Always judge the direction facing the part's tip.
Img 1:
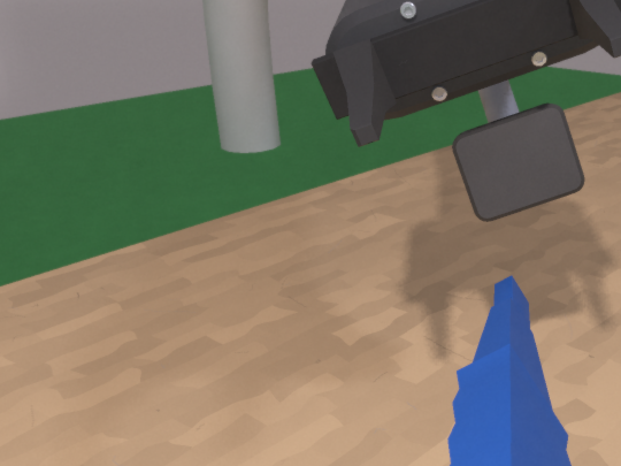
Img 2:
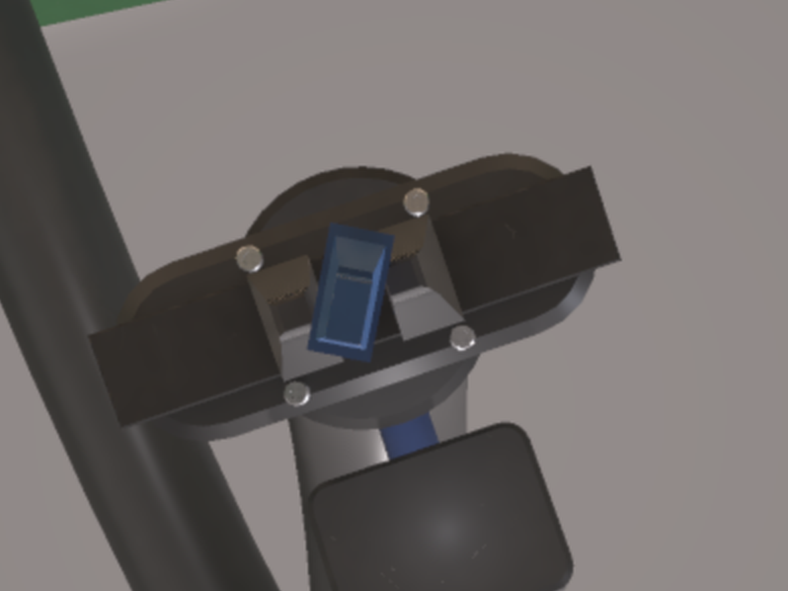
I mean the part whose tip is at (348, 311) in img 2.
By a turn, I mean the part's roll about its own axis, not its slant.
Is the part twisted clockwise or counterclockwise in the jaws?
Clockwise
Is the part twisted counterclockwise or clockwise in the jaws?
Clockwise
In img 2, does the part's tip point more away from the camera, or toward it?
Toward
